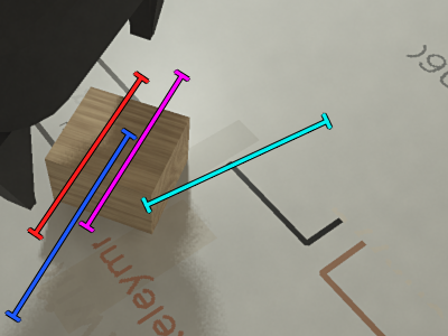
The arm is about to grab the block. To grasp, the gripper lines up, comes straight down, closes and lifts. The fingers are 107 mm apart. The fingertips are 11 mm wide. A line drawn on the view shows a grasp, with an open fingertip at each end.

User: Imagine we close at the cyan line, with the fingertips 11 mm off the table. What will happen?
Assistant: A finger hits the block on the way in.
